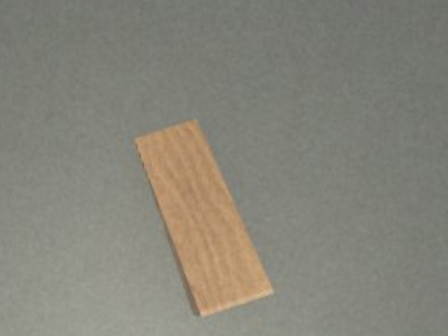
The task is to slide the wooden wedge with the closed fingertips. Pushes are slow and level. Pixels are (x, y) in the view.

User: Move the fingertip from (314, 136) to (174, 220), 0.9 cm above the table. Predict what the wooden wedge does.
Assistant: It slides, and turns counterclockwise by about 40° (seen from above).
